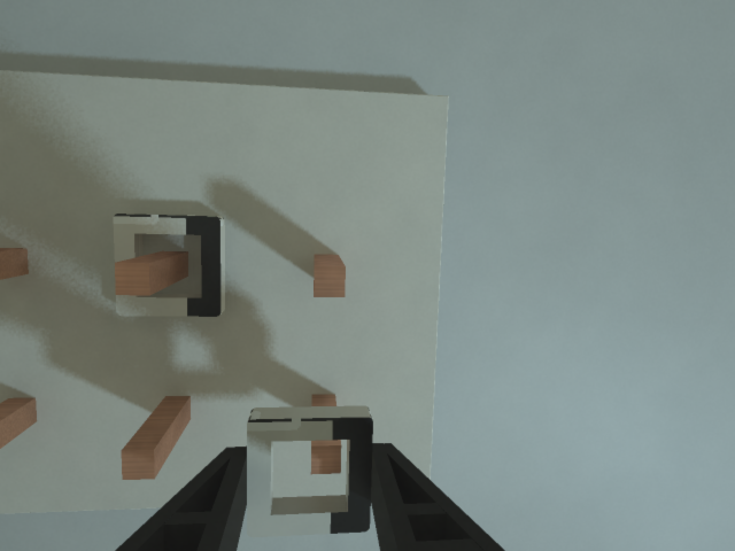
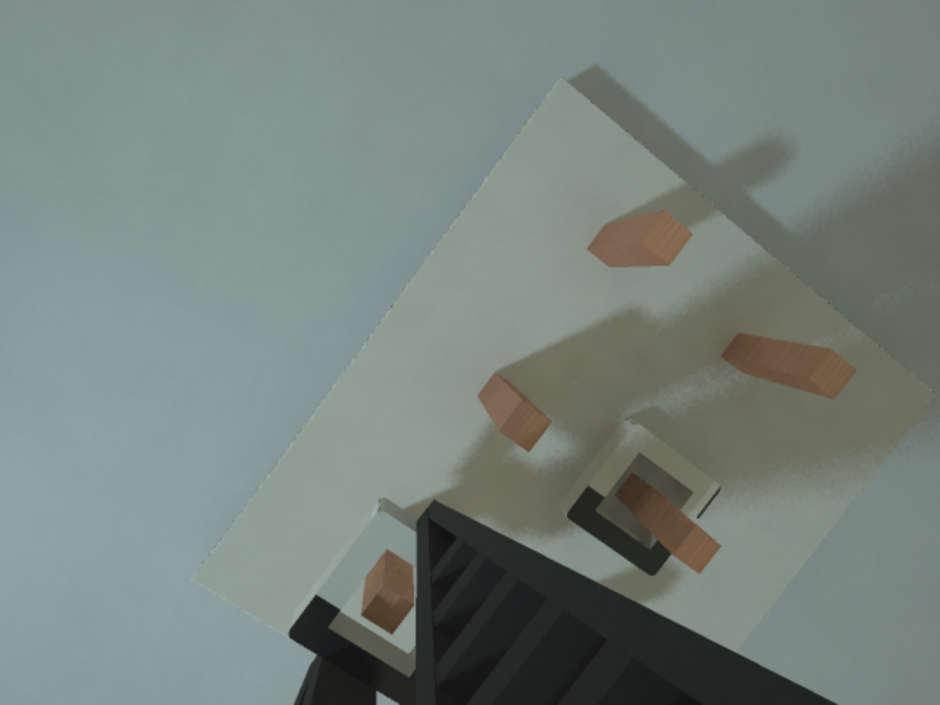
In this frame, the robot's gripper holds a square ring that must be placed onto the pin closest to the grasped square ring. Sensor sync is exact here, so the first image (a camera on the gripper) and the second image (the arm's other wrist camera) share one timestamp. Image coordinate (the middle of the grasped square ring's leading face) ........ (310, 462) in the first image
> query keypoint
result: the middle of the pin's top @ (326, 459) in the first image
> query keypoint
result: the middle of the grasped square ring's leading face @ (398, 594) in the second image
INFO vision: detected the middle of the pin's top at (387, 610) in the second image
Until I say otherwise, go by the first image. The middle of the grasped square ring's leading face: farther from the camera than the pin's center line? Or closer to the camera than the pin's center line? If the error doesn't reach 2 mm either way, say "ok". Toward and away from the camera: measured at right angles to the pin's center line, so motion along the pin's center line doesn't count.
ok
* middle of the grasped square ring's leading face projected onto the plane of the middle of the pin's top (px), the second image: (398, 593)
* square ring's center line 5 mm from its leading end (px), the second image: (398, 609)
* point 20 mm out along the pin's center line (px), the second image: (384, 685)
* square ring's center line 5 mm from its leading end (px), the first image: (310, 474)
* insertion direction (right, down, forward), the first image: [-0.11, -0.12, 0.99]
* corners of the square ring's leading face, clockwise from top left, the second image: (381, 494), (501, 574), (414, 689), (292, 614)
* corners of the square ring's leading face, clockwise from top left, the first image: (250, 407), (369, 405), (366, 513), (250, 519)
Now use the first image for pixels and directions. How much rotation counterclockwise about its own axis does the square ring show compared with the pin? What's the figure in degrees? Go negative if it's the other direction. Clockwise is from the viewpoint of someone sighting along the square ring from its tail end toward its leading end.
0
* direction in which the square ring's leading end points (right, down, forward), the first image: [-0.12, -0.12, 0.99]
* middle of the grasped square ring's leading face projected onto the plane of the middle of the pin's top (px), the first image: (310, 461)
